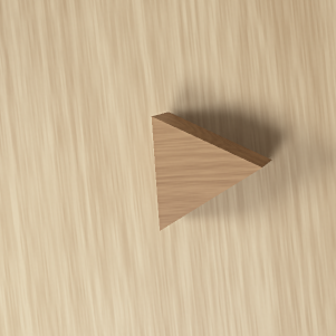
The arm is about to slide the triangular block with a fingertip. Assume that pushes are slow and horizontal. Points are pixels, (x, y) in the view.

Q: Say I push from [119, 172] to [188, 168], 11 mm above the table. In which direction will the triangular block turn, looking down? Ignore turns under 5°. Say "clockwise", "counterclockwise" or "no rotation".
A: no rotation
